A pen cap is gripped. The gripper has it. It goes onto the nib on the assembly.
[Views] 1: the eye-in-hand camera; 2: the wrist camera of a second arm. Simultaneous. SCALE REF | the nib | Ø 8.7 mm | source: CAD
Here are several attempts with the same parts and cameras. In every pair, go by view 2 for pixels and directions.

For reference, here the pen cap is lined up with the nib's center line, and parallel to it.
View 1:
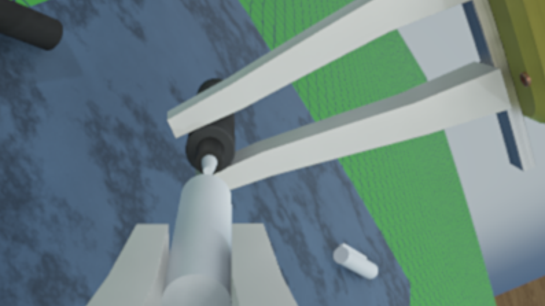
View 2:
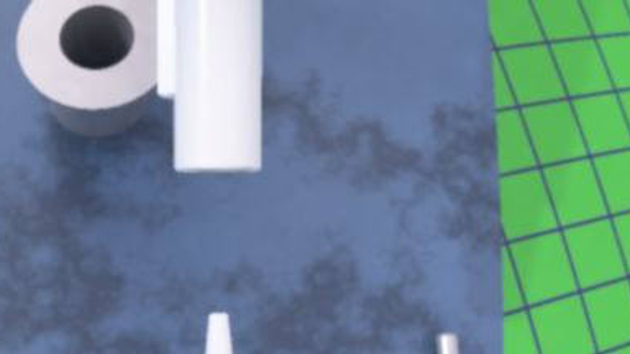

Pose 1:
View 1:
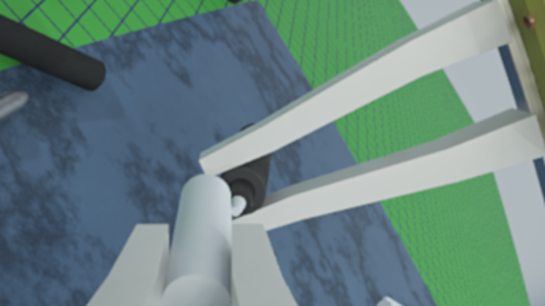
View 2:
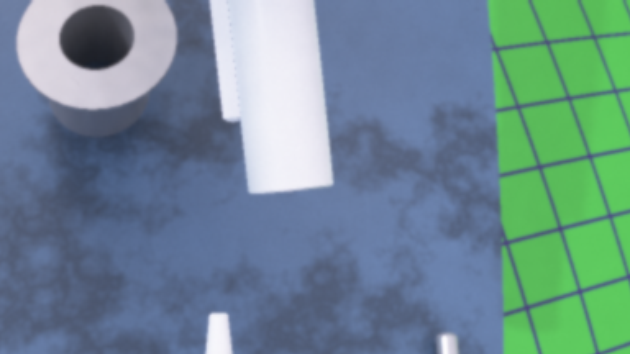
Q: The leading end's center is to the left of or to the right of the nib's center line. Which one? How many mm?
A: 10 mm right
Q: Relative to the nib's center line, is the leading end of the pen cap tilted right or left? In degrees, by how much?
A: 6 degrees right
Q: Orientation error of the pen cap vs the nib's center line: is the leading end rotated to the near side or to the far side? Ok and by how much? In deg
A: 3 degrees to the far side
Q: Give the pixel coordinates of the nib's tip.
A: [218, 314]
